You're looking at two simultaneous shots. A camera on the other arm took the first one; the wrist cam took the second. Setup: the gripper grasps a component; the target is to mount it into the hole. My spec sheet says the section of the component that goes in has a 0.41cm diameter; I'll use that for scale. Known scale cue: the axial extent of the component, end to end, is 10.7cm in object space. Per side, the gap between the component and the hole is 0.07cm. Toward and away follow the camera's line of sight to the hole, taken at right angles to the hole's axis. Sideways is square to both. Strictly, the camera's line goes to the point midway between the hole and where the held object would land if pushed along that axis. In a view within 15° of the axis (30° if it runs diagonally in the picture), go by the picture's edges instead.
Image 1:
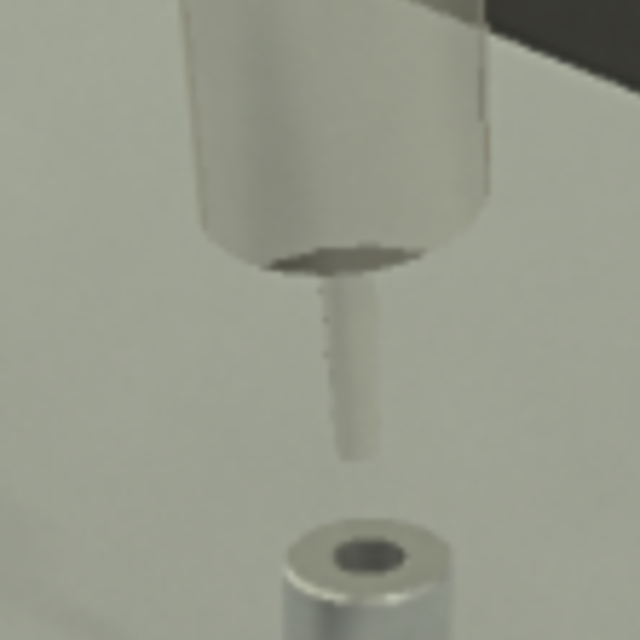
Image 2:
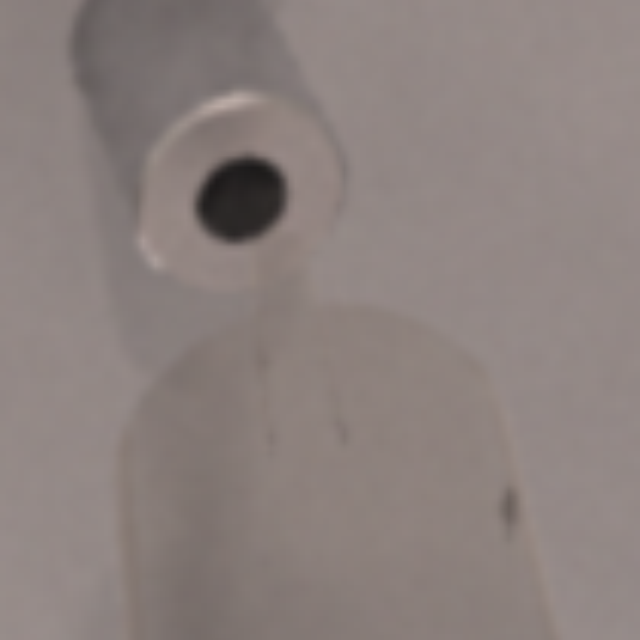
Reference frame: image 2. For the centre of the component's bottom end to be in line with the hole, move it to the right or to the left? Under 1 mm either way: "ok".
ok
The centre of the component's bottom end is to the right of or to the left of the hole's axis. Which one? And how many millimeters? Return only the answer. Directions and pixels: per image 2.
Right, 1 mm
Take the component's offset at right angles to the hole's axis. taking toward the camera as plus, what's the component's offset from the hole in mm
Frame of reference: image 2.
+1 mm
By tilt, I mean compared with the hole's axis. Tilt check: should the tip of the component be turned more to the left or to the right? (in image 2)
left
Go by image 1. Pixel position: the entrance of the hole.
(368, 556)
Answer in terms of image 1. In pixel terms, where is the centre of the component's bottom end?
(357, 448)
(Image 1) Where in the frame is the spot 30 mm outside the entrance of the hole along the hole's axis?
(375, 166)
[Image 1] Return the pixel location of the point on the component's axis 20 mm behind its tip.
(343, 205)
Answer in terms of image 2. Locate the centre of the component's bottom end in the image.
(278, 255)
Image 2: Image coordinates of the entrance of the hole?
(241, 200)
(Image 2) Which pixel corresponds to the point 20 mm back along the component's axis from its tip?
(310, 467)
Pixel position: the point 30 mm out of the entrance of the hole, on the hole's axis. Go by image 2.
(375, 492)
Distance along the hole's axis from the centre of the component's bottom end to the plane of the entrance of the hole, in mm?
8 mm
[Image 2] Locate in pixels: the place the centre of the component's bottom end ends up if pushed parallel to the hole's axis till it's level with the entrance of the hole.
(244, 182)
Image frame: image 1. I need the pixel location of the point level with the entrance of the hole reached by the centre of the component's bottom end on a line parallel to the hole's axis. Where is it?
(356, 552)
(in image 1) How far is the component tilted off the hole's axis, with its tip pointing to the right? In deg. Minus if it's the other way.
3.6
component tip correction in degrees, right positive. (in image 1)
-3.6
